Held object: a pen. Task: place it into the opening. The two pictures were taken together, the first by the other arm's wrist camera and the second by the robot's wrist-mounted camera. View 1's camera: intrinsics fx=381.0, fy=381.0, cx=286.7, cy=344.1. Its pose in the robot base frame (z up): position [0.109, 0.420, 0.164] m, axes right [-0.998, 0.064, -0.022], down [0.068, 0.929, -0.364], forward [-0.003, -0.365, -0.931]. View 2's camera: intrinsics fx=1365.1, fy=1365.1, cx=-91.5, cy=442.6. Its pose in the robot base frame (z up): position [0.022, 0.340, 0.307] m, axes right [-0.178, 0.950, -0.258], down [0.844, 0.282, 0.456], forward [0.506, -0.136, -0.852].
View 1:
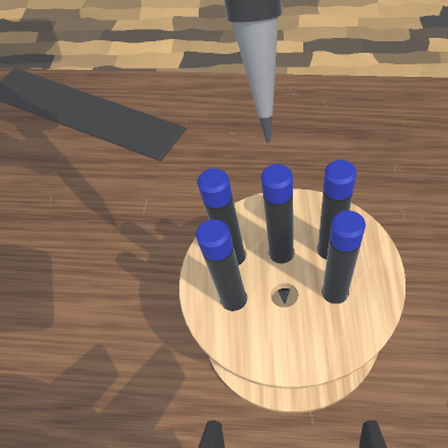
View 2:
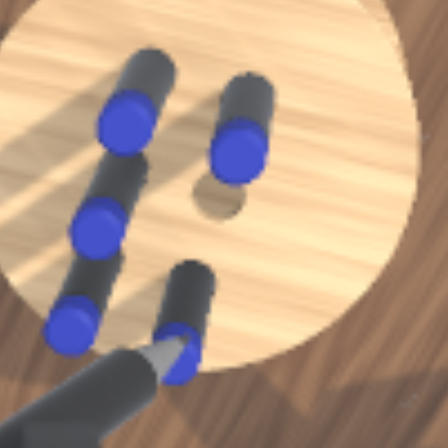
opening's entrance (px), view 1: x=284, y=295
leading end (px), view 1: x=268, y=142
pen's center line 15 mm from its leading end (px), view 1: x=259, y=58
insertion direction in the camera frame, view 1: [0.02, 0.36, 0.93]
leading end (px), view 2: x=188, y=336
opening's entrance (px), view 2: x=218, y=195
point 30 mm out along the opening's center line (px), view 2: x=207, y=245
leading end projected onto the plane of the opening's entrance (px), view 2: x=217, y=203
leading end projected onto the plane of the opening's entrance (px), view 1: x=280, y=295
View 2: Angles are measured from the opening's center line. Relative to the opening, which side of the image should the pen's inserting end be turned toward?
Left
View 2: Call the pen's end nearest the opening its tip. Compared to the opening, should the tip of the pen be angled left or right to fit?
Left.
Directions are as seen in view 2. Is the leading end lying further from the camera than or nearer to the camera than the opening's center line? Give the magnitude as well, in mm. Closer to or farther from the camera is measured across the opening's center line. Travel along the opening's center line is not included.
1.6 mm further
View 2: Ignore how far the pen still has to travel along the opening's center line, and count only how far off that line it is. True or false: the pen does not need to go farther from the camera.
True
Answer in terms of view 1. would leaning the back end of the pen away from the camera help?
no
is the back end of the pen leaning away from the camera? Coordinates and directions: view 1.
yes
